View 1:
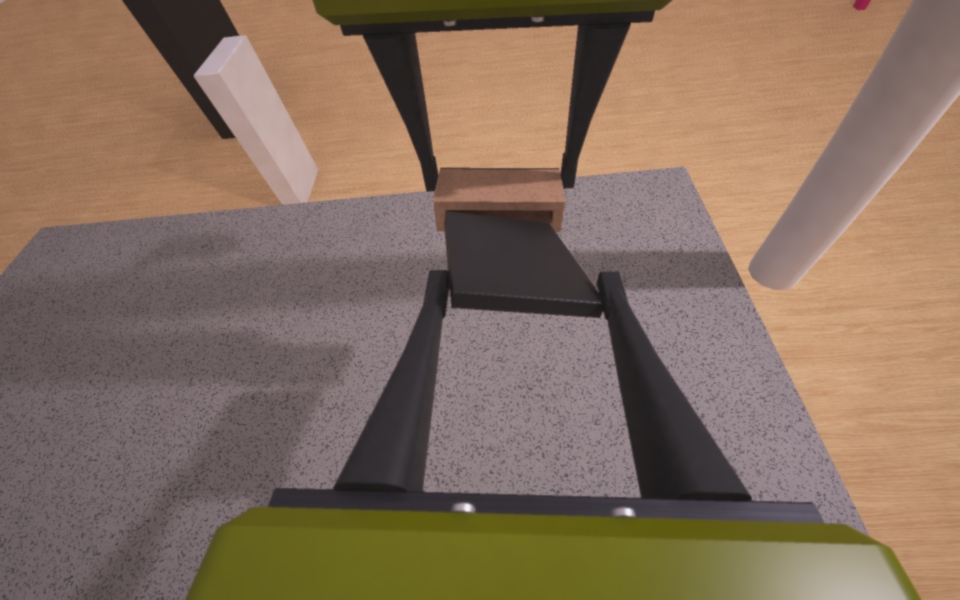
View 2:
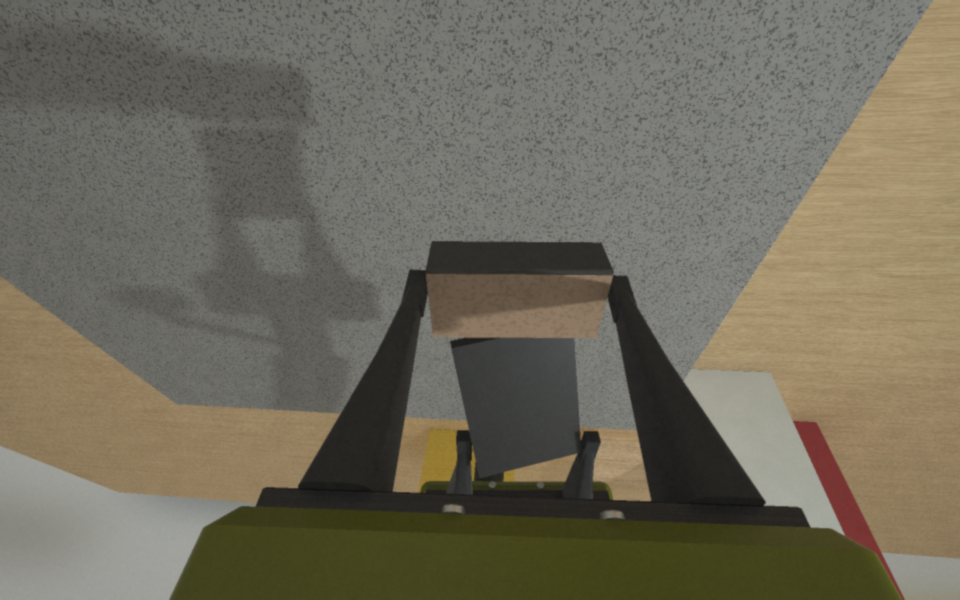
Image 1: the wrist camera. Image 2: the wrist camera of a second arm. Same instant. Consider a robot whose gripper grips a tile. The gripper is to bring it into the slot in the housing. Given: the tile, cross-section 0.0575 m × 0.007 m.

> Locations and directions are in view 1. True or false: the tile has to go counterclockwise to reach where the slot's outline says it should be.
True.
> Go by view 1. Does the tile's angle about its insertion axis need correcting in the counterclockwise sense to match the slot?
Yes.
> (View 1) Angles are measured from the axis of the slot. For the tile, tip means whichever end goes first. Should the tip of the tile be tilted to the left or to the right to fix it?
The tip should be tilted to the right.
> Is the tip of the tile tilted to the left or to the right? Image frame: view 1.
The tip is tilted to the left.
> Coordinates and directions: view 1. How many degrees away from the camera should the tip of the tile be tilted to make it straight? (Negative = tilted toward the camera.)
-15°
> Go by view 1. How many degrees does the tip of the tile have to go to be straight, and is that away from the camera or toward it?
15°, toward the camera
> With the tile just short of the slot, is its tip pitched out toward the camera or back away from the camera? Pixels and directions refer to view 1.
Back away from the camera
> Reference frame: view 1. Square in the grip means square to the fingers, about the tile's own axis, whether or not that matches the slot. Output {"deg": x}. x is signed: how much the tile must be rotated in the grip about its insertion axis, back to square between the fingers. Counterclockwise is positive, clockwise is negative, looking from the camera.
{"deg": 10}
